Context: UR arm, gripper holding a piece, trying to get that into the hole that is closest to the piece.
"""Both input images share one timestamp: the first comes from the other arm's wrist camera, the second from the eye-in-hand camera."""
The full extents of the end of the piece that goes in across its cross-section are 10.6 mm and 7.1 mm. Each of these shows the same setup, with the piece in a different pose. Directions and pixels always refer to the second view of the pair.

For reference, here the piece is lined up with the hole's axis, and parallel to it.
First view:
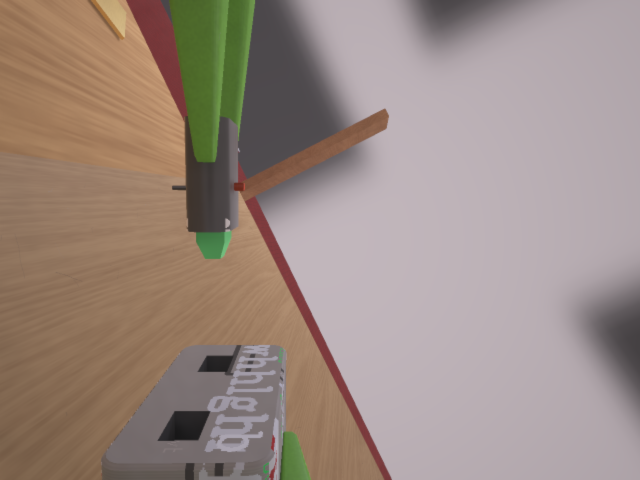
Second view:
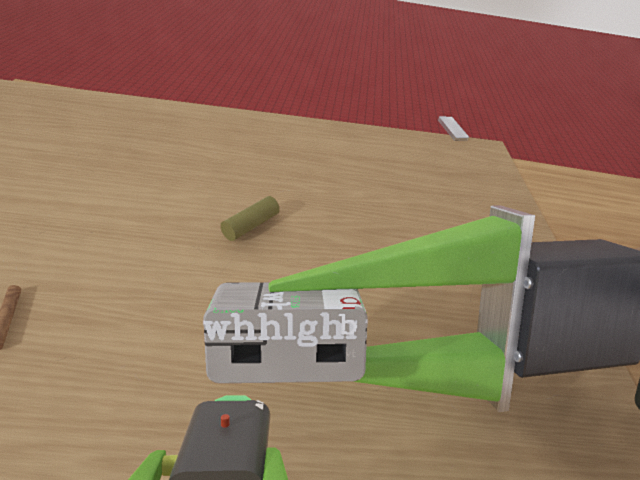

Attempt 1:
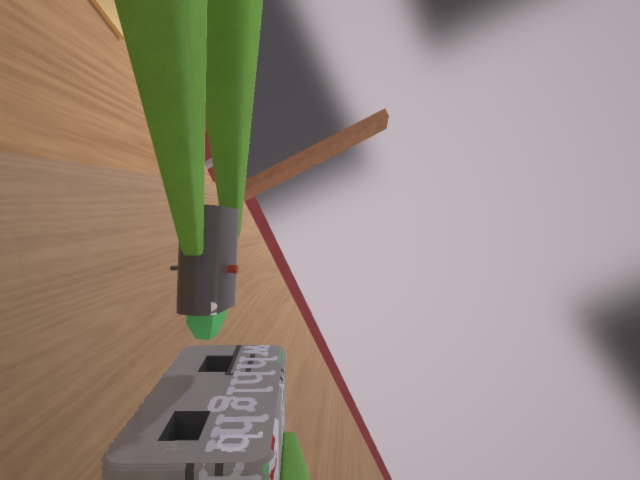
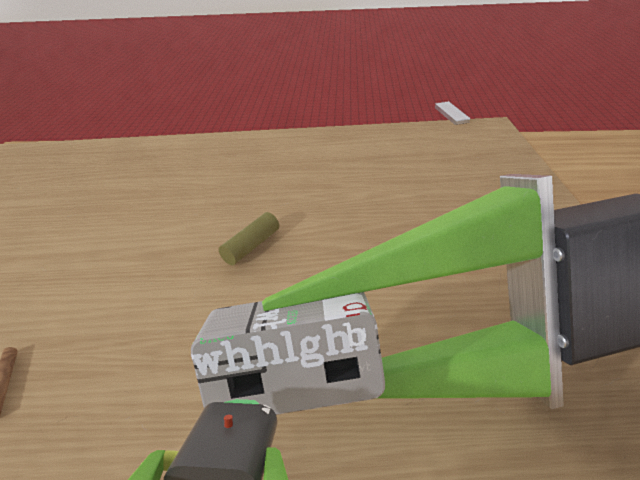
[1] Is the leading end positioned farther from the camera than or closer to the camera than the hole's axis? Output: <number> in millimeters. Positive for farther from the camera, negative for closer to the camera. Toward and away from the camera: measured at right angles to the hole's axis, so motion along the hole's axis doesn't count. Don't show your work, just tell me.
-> 2.0
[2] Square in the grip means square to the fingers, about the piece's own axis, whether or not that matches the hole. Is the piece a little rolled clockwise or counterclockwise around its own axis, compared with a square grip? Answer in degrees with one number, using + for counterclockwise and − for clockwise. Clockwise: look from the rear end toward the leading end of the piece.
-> 0
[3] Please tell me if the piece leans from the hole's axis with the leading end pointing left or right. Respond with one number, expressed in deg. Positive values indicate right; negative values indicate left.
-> 6
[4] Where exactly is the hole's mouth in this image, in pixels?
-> [245, 385]
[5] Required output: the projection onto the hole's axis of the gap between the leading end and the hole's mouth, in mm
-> 7.6 mm

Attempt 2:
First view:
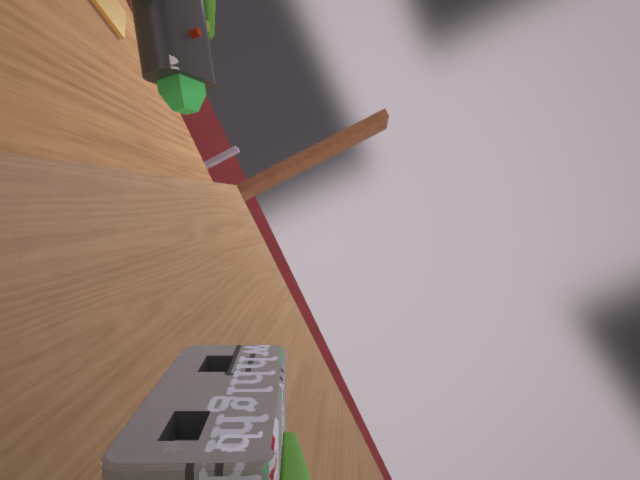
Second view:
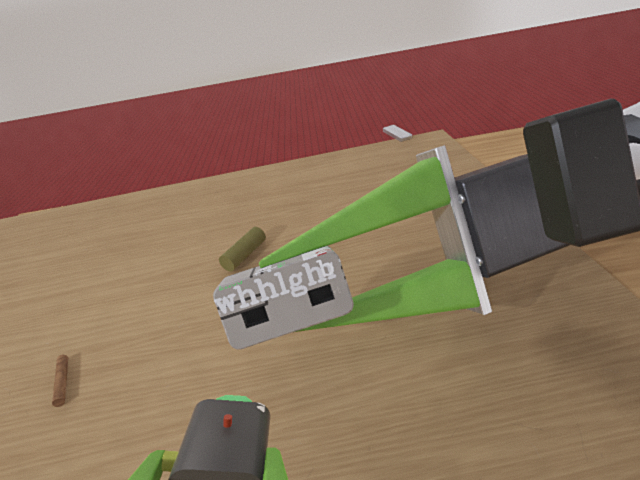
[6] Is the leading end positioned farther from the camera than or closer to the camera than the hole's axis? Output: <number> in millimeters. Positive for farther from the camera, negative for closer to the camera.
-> 9.1
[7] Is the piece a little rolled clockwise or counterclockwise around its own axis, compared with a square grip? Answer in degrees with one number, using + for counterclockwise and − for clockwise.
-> -6
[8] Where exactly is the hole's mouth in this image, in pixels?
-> [255, 316]
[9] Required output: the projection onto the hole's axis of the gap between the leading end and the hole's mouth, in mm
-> 67.3 mm

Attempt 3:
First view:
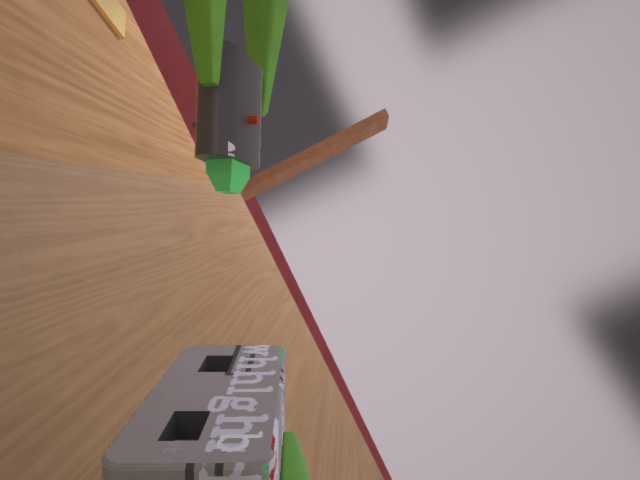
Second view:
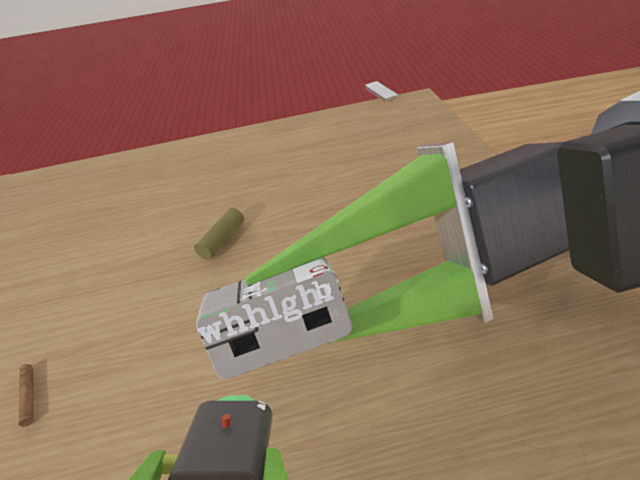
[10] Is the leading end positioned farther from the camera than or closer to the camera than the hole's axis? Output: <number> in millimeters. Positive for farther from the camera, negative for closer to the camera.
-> -3.5
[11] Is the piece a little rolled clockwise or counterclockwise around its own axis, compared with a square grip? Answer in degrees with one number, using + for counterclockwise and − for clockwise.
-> 0
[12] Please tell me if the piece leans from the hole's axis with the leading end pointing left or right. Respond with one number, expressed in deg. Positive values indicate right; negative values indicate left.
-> 8
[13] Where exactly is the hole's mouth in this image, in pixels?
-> [244, 344]
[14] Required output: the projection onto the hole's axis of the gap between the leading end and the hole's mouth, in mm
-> 46.2 mm

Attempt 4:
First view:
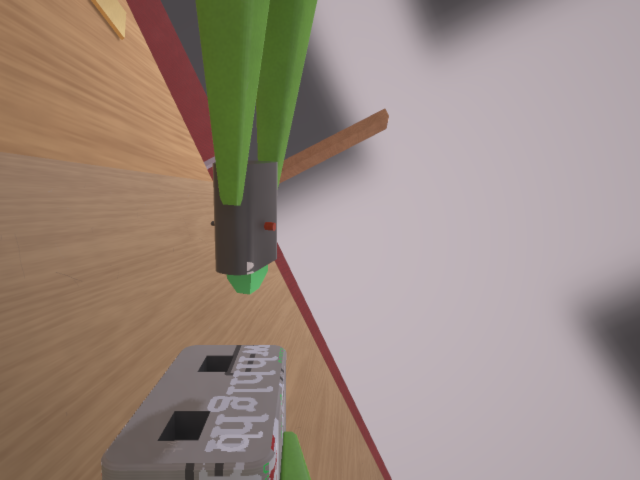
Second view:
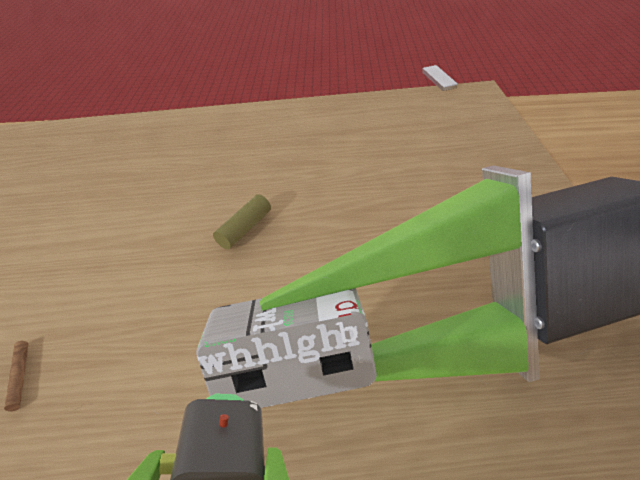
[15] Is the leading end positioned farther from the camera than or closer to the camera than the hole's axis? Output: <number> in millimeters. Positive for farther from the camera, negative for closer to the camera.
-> -6.1
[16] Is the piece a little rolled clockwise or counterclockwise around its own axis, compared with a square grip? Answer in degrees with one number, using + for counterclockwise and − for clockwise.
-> -8
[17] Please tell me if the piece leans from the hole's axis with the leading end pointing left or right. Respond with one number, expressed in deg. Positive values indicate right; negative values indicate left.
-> -5
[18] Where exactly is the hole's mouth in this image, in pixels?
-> [248, 381]
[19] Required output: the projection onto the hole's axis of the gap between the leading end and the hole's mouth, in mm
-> 19.4 mm
